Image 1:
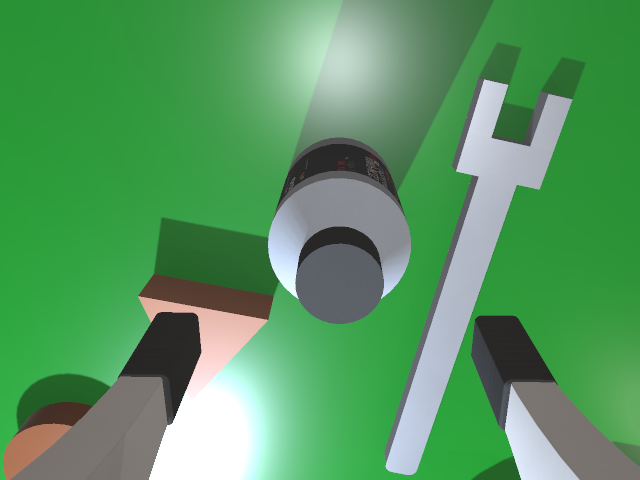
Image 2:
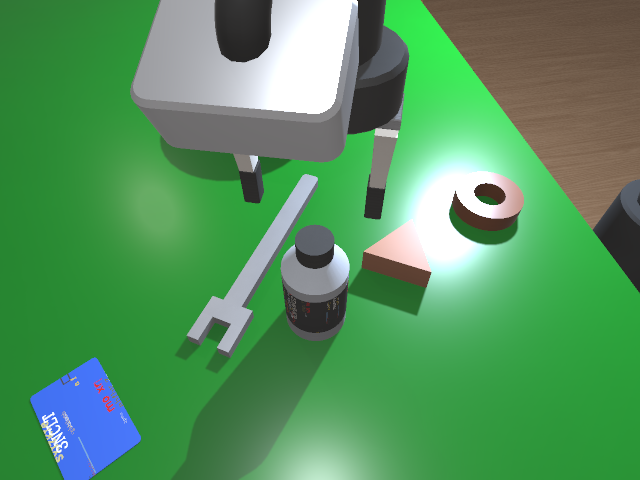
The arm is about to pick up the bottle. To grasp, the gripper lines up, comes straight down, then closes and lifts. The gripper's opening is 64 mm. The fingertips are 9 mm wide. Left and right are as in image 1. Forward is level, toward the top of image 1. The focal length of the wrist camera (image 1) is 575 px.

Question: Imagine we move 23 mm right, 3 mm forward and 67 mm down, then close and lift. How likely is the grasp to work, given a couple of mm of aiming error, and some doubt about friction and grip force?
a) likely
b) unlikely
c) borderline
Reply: b

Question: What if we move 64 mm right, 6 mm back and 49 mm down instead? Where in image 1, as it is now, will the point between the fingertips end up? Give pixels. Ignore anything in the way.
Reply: [540, 274]

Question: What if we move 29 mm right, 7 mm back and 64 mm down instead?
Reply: [420, 258]

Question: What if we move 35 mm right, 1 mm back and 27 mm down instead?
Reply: [460, 292]

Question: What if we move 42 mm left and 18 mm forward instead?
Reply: [150, 262]

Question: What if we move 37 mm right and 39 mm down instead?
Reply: [462, 269]

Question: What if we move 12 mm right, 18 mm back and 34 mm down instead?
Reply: [373, 331]
